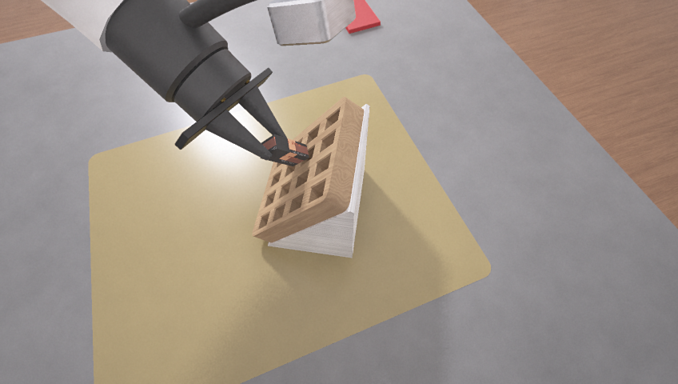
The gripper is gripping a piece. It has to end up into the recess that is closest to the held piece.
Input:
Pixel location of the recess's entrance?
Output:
x=307, y=155

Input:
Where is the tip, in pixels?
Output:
x=300, y=155

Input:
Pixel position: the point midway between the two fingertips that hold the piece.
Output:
x=277, y=149

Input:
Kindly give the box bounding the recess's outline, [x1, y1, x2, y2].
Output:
[299, 145, 314, 166]

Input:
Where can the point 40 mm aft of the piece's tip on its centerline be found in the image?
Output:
x=267, y=146

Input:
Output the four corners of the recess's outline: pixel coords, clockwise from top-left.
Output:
x=302, y=154, x=314, y=145, x=311, y=157, x=299, y=166

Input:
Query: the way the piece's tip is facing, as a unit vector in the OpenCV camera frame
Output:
[0.60, 0.12, 0.79]

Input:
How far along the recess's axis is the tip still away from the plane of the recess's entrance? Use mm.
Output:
5.7 mm

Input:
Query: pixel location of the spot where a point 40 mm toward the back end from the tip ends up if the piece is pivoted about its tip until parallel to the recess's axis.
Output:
x=262, y=135

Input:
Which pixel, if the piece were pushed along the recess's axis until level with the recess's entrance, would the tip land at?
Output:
x=305, y=158

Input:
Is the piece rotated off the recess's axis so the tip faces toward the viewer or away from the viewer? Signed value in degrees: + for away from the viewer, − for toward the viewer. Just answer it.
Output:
26

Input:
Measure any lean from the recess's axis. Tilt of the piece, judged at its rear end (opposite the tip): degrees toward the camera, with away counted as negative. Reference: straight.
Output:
26°

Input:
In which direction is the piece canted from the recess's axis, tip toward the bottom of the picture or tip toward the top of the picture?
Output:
Up

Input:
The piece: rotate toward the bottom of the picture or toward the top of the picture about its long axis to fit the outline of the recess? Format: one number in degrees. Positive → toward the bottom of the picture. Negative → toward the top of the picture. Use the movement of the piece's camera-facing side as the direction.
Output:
7

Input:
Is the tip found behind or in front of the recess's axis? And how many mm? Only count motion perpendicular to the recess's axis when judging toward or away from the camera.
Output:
Unclear from this view: probably between 6.0 mm in front and 5.0 mm behind. A closer look or another angle would help.

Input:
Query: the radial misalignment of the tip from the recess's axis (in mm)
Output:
3.3 mm
